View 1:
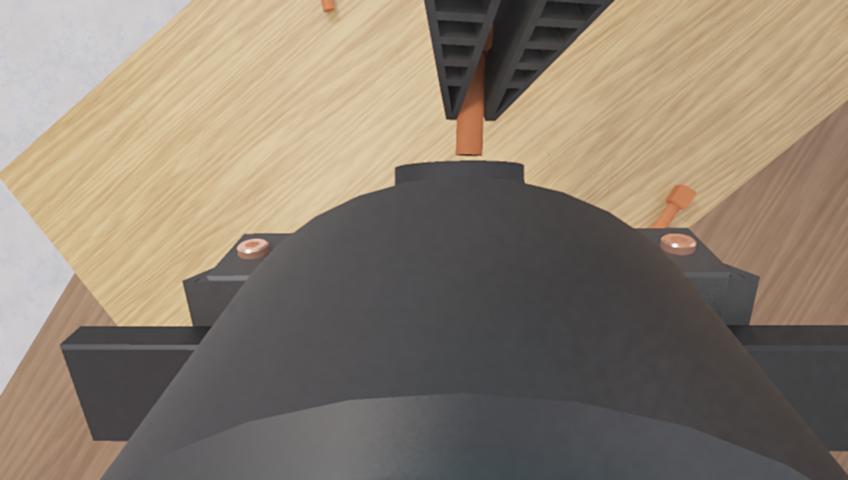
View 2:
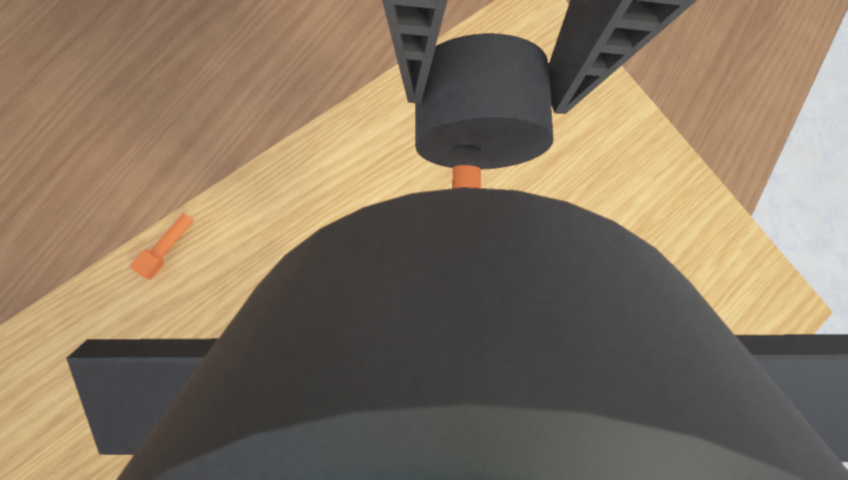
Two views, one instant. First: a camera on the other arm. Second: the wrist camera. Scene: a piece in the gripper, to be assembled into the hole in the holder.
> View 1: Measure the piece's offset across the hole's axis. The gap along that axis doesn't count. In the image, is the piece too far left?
Yes
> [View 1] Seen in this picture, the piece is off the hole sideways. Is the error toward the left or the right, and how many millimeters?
Toward the left, 1.0 mm
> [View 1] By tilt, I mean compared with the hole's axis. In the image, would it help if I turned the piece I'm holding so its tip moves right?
Yes
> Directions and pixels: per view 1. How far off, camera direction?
4.2 mm too far from the camera.
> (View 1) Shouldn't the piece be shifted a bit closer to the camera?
Yes
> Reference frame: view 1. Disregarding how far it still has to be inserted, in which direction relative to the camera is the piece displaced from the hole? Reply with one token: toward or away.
away
